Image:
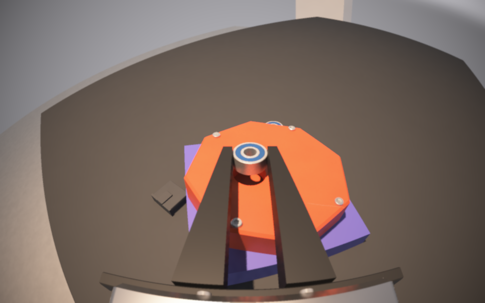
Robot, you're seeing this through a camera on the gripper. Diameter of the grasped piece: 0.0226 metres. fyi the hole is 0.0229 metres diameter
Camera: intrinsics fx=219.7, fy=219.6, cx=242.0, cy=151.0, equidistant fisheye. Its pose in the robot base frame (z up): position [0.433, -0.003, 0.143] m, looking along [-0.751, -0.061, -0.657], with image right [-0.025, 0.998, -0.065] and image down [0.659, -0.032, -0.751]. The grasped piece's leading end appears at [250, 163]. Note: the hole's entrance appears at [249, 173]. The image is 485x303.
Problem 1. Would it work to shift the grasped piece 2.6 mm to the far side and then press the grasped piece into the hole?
No. That move goes the wrong way. Swing the grasped piece's rear end 3 degrees right and 2 degrees to the near side, pivoting on its leading end. Shift the grasped piece 2.6 mm to the near side. Then guide it straight in.
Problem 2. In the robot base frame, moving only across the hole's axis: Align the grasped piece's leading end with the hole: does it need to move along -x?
No
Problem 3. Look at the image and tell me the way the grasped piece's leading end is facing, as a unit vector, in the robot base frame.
[0.07, -0.05, -1.00]
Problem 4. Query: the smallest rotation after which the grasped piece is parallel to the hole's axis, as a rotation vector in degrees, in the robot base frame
[-3, 3, 0]
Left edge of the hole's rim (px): [232, 171]
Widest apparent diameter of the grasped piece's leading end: 34 px
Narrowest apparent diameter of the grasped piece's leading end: 22 px
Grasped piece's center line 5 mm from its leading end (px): [250, 157]
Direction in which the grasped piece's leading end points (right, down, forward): [0.01, 0.80, 0.60]
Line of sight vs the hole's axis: 45 degrees
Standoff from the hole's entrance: 6.4 mm
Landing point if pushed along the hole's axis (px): [249, 170]
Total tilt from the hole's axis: 4 degrees
